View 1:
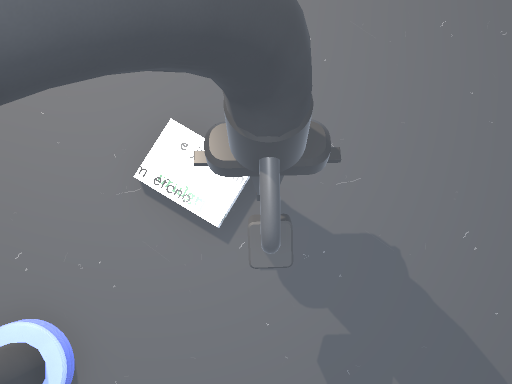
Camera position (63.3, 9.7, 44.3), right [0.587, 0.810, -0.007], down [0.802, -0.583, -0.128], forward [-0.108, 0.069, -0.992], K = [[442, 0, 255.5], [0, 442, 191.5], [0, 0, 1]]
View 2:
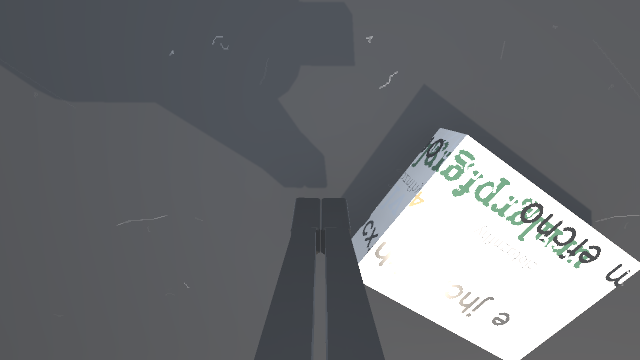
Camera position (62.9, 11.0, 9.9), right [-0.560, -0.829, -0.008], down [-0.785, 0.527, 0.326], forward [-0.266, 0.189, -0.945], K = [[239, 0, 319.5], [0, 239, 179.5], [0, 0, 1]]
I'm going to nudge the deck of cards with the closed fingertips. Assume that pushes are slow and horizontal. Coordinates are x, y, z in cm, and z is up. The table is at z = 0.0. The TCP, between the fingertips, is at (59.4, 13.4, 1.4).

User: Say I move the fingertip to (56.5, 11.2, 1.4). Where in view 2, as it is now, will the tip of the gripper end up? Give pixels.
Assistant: (406, 238)

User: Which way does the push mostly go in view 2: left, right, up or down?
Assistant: right

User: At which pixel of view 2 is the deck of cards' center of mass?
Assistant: (479, 255)

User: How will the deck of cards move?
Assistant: It slides along with almost no turn.

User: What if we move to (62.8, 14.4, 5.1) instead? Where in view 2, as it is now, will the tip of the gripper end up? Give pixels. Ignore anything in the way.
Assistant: (191, 192)

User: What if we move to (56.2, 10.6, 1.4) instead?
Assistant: (421, 235)

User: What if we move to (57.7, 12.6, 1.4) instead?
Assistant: (359, 233)
